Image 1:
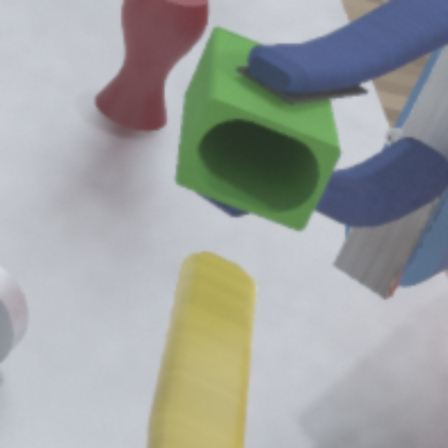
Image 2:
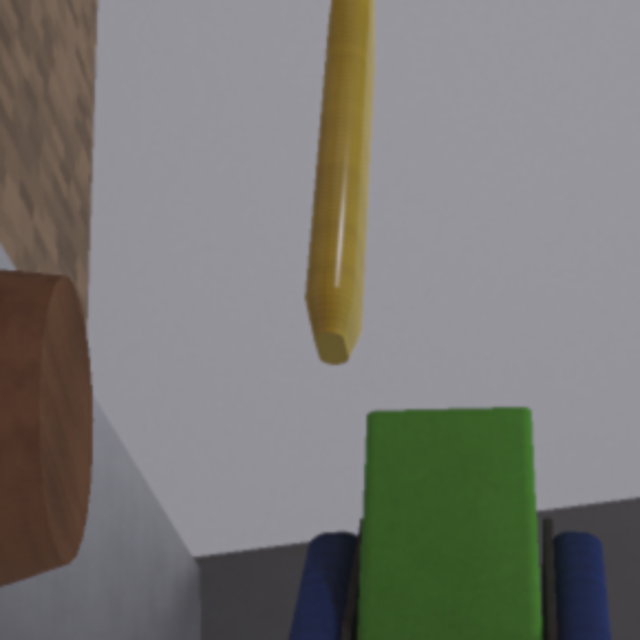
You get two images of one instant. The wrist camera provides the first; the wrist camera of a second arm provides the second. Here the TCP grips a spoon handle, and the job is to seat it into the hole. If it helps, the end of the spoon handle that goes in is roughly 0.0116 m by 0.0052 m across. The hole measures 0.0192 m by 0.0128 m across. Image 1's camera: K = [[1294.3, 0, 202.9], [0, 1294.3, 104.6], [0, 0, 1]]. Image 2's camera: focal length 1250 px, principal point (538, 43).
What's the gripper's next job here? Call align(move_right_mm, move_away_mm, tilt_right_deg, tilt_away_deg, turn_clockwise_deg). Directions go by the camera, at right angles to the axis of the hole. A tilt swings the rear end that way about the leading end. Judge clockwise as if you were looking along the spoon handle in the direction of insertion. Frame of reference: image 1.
align(5.7, -10.9, 3, 1, -3)
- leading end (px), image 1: (220, 266)
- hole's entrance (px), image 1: (257, 166)
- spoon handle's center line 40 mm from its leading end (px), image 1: (198, 416)
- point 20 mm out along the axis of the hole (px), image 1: (260, 222)
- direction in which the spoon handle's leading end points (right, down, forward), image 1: [0.07, -0.32, 0.94]
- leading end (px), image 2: (331, 349)
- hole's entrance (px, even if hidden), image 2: (450, 452)
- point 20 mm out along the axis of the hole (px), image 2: (449, 271)
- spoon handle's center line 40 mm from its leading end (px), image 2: (350, 61)
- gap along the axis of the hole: 12 mm
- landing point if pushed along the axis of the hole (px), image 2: (324, 459)
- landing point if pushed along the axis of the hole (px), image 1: (221, 232)
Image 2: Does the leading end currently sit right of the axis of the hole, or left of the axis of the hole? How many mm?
left, 12 mm
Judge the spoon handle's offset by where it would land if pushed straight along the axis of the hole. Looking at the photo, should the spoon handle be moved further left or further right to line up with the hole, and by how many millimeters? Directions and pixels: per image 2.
Further right, 12 mm
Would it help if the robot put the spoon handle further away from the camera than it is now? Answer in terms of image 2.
No
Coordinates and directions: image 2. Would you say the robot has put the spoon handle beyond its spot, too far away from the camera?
Yes
